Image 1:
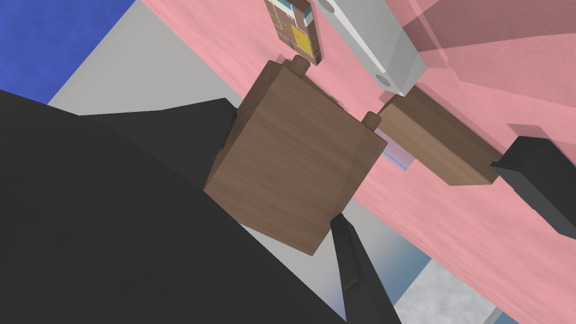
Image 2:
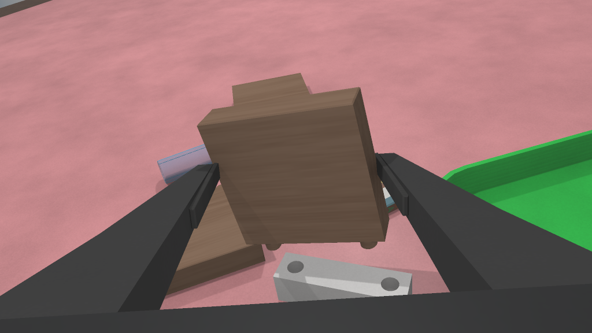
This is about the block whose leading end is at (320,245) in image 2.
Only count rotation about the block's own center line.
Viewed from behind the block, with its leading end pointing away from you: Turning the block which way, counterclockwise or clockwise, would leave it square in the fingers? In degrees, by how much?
counterclockwise, 19°
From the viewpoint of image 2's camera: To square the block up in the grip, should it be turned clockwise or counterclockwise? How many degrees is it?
counterclockwise, 19°
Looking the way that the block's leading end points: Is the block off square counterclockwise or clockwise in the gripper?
clockwise
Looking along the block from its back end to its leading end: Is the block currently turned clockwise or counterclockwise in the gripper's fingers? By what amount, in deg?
clockwise, 19°
